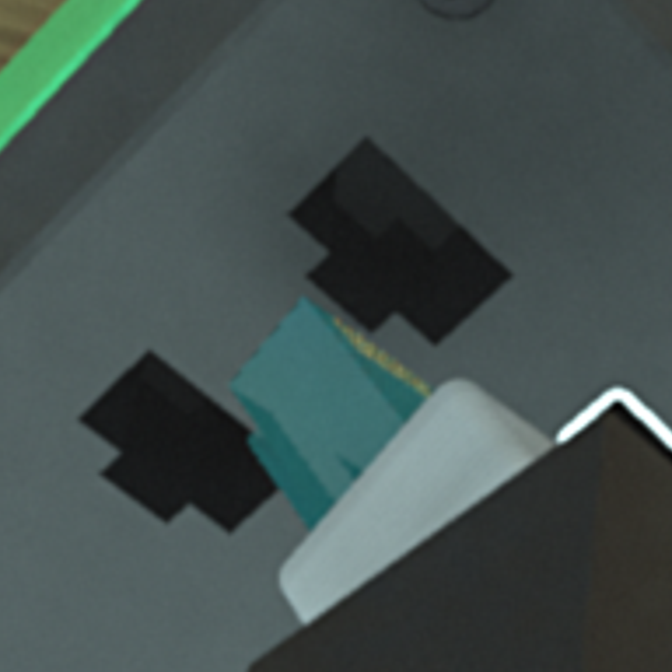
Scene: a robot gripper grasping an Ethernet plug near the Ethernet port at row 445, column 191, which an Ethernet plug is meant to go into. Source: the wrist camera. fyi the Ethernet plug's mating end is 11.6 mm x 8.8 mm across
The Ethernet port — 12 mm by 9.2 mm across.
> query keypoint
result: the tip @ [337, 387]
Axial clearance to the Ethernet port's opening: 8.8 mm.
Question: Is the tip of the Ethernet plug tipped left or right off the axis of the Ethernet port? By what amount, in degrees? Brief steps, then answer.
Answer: Tip at [337, 387]
10 mm back along its center line: [408, 479]
If it were straight, that would be at [331, 474]
The difference has a component of 77.8 px right
At about 18.9 px/mm, that's 77.8 / 18.9 = 4.1 mm
Its back end leans asin(4.1 / 10) = 24° that way, so its tip points left
So: left, 24°
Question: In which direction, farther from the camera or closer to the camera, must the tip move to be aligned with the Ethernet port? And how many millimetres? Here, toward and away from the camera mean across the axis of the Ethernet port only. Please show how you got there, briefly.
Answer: Tip at [337, 387], Ethernet port at [191, 445]
Gap along the axis ≈ 8.8 mm
Pushed straight in, it lands at [342, 321]
Its miss has a component of 149.4 px closer to the camera
Scale that way ≈ 14.23 px/mm
Offset = 149.4 / 14.23 = 10.5 mm
So: farther, 10.5 mm
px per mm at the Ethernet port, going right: 16.6
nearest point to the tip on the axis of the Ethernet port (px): [176, 516]
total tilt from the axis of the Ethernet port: 24°
